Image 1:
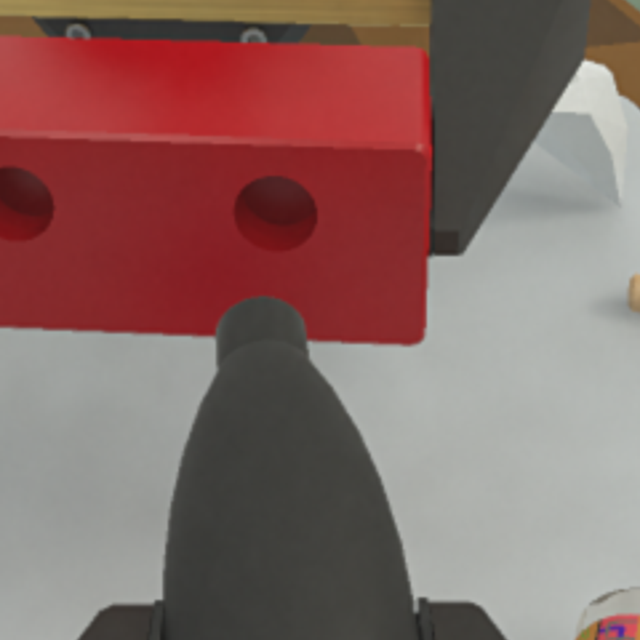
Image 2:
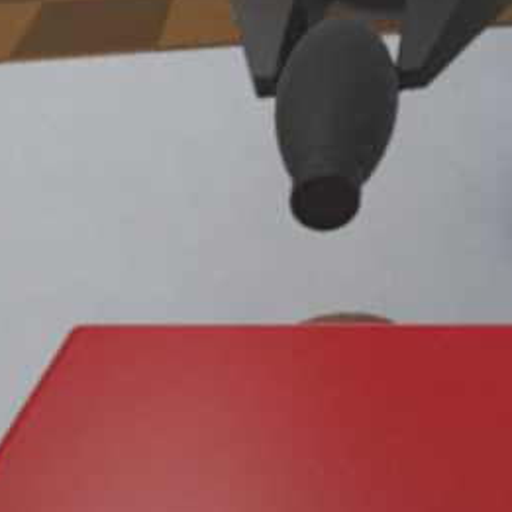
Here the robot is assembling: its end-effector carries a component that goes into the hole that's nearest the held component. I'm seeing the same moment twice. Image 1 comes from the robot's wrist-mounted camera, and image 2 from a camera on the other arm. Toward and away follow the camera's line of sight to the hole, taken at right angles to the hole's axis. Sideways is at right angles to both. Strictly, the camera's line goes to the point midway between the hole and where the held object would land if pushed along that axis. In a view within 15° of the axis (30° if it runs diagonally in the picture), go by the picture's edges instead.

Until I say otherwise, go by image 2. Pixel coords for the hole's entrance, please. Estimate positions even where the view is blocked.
x=275, y=387

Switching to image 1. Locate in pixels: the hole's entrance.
x=275, y=214

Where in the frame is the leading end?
x=260, y=331

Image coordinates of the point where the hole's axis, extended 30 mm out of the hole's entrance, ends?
x=241, y=354

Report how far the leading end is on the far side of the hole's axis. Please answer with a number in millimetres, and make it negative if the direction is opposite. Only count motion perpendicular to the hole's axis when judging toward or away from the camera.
-1.2

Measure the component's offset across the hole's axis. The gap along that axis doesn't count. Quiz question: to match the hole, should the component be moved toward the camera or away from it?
Away from it

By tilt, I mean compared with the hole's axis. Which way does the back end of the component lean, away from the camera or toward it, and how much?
Away from the camera, 5 degrees.

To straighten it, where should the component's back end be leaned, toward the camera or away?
It should be leaned toward the camera.

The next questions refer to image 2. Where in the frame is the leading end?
x=324, y=203

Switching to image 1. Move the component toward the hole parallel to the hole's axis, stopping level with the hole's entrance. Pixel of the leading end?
x=287, y=207

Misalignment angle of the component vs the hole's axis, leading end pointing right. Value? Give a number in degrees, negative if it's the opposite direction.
-12

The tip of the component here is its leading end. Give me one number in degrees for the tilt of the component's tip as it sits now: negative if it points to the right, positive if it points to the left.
+12°

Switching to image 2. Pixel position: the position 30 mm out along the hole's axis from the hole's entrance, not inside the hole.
x=342, y=194

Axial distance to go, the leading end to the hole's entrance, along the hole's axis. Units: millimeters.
27.1 mm

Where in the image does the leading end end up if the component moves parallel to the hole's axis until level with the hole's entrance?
x=259, y=381

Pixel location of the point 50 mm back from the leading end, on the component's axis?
x=344, y=49

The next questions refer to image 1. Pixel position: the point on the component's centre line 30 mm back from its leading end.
x=285, y=582

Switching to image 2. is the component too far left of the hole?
yes

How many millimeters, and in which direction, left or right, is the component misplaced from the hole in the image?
1.7 mm, left
